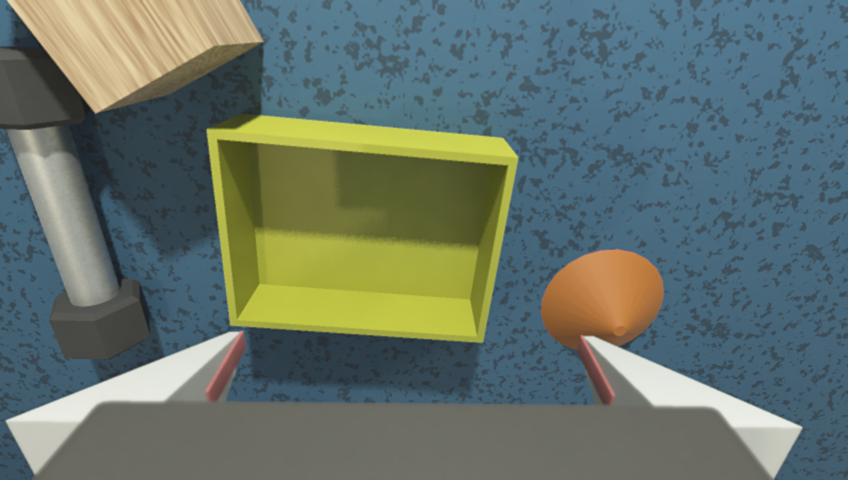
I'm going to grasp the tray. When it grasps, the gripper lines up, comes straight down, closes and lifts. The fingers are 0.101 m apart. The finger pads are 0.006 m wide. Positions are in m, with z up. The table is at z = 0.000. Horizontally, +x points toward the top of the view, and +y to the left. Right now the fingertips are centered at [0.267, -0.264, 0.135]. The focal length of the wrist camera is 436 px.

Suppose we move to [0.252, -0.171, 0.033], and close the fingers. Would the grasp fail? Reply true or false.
false
